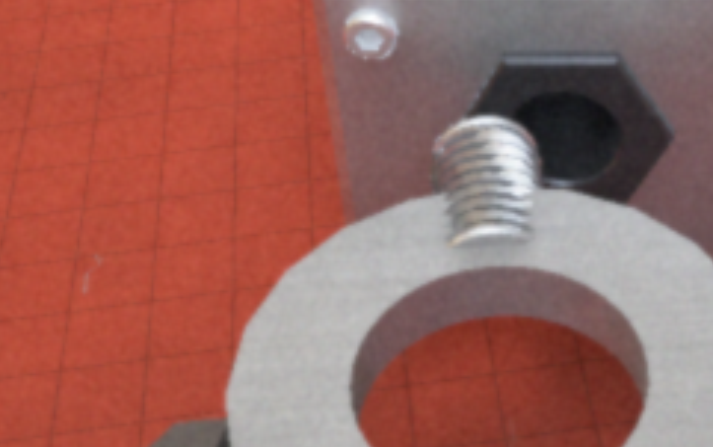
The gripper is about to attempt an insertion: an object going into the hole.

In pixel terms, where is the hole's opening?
(563, 139)

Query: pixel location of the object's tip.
(484, 154)

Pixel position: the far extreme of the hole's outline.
(557, 182)

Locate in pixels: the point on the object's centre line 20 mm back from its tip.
(495, 322)

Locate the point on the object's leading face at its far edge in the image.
(480, 193)

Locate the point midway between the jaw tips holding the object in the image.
(502, 426)

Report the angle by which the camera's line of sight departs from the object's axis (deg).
43 degrees

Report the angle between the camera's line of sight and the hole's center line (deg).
38 degrees

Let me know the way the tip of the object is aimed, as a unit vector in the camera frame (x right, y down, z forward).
[-0.06, -0.63, 0.78]

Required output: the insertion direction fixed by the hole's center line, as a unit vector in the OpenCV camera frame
[0.08, -0.56, 0.82]

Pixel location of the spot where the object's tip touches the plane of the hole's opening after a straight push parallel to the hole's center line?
(490, 118)

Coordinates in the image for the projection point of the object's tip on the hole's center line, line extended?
(560, 176)

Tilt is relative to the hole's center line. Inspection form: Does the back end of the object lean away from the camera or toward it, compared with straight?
The back end leans 4° away from the camera.

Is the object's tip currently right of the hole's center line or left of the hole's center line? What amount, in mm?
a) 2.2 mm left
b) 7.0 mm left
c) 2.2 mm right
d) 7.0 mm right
b

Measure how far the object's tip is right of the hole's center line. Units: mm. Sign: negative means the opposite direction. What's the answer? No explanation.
-7.0

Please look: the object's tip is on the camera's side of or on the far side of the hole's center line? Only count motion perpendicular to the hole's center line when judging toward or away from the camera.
camera's side

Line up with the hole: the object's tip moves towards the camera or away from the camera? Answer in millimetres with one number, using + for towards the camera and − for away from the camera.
-1.4

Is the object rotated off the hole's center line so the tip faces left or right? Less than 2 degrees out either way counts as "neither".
left

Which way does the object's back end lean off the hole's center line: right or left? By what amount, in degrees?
right, 8 degrees
